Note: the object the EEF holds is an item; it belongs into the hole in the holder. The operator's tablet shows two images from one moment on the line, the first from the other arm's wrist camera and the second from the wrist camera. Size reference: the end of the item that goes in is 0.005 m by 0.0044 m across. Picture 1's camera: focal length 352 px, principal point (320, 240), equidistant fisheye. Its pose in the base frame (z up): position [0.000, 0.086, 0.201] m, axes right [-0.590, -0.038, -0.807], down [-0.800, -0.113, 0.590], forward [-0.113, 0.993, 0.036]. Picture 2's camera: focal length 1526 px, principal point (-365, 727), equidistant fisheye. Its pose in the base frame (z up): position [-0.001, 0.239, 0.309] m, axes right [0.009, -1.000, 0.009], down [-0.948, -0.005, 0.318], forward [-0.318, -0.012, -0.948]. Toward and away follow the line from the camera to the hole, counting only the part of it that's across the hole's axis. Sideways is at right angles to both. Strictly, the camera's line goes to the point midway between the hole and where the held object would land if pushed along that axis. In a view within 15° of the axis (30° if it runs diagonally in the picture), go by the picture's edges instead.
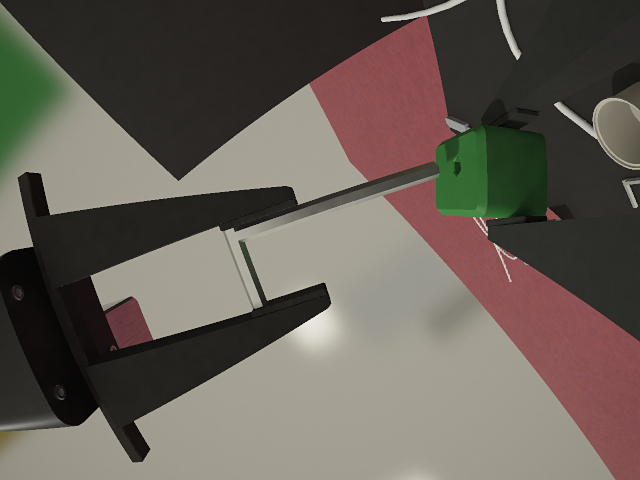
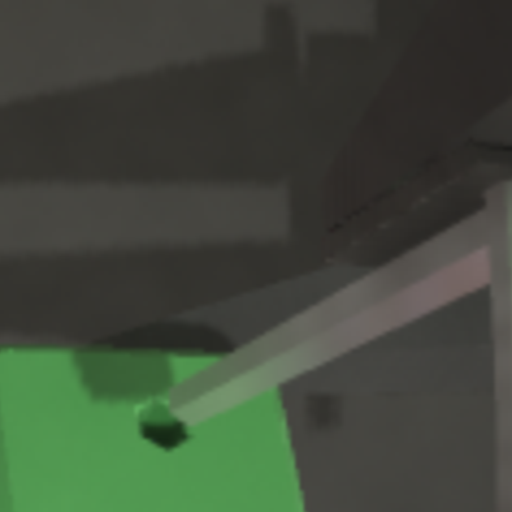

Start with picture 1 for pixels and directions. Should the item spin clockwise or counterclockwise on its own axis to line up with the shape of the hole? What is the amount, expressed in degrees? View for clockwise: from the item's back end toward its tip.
counterclockwise, 4°
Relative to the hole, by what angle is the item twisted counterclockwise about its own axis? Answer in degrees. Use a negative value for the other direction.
-4
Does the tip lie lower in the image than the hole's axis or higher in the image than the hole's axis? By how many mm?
lower, 1.4 mm
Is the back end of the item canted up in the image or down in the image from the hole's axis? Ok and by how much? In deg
down, 19°
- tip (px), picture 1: (436, 169)
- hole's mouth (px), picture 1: (456, 165)
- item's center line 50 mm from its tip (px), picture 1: (271, 223)
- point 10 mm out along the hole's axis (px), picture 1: (425, 163)
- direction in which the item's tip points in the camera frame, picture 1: [0.95, -0.32, -0.01]
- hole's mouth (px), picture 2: (163, 422)
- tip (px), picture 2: (189, 403)
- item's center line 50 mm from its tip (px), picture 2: (437, 272)
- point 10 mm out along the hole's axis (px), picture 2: (195, 373)
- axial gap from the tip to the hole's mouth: 6.6 mm
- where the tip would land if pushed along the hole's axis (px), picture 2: (168, 434)
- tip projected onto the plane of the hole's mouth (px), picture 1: (457, 170)
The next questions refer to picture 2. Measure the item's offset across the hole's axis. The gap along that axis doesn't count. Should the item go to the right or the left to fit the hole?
It should go to the left.
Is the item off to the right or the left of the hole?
It's off to the right.
